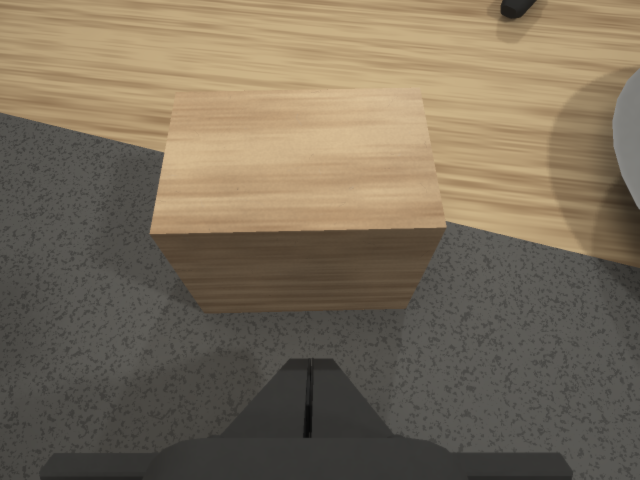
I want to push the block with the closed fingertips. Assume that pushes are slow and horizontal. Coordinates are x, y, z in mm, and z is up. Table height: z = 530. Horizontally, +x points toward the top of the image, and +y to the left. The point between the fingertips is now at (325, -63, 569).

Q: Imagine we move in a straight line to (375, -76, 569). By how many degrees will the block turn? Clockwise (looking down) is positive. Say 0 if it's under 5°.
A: -16
